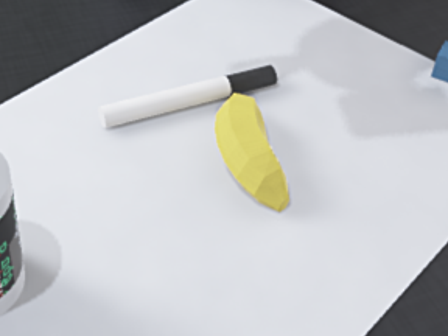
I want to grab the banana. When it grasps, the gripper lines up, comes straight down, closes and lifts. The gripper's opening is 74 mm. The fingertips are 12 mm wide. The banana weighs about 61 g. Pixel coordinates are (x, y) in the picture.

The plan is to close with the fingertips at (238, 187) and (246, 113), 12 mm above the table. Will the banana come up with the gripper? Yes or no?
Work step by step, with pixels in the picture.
Way in: a finger hits the banana at (241, 97).
Answer: No
